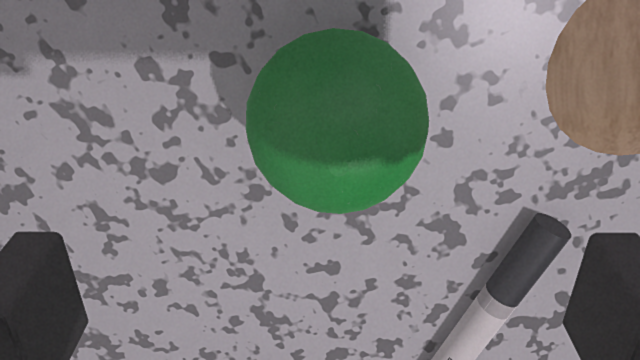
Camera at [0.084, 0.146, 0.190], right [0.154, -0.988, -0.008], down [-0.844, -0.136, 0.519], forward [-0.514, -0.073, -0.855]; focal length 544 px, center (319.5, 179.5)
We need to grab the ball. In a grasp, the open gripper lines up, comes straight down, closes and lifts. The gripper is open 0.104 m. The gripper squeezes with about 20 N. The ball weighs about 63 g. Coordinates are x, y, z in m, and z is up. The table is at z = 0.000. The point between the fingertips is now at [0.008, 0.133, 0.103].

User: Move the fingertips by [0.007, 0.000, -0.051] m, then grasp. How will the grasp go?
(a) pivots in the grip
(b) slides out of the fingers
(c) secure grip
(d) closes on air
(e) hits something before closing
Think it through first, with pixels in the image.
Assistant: Open fingertips: [146, 141] and [513, 141]
Their height above the table: 0.052 m
Way in: clear.
The fingers overlap it by 0.006 m from their tips.
They meet a corner or a slope.
That's too steep for friction to hold.
Answer: b
